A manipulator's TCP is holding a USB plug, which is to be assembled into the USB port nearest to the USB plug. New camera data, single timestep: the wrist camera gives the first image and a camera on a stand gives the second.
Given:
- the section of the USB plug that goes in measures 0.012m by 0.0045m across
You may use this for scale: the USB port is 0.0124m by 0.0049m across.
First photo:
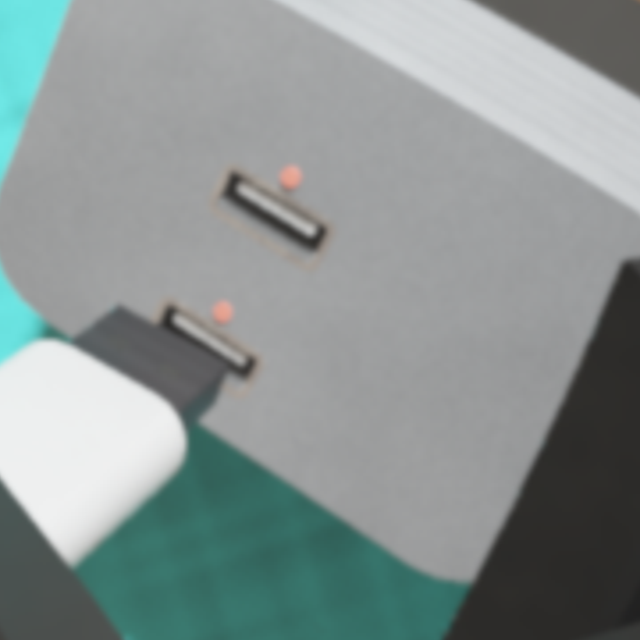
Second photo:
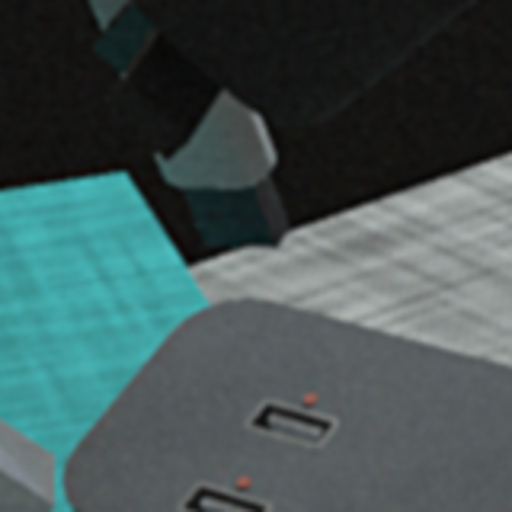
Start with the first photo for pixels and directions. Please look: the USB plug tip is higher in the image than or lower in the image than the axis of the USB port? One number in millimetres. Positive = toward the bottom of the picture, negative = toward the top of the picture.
-2.4
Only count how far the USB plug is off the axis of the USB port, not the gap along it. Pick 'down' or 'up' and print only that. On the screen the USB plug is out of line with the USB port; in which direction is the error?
up
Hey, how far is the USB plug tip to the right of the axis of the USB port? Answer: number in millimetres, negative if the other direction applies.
1.1
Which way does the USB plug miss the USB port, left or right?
right
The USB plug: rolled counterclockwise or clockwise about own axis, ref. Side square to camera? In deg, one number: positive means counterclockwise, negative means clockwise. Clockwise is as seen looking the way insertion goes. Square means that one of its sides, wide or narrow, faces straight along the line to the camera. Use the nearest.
27
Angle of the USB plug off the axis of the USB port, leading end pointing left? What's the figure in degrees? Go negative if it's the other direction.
-6
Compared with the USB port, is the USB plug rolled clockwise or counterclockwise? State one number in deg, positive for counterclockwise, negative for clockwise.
9
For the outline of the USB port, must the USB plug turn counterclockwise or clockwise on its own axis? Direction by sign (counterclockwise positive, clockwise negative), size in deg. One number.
-9
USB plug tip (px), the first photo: x=167, y=353
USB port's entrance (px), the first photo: x=271, y=217
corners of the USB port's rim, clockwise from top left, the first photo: x=231, y=169, x=329, y=228, x=310, y=265, x=214, y=206
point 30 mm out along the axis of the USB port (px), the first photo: x=168, y=346
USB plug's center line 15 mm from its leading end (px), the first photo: x=83, y=423
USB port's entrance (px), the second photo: x=291, y=424
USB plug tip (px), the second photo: x=248, y=238
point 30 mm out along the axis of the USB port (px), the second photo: x=242, y=273
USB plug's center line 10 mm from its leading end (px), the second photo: x=225, y=181
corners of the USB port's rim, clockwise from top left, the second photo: x=267, y=403, x=334, y=423, x=316, y=445, x=249, y=425
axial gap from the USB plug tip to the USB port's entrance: 34.7 mm
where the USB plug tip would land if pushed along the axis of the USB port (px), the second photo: x=305, y=413
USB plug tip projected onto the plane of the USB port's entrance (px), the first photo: x=287, y=201
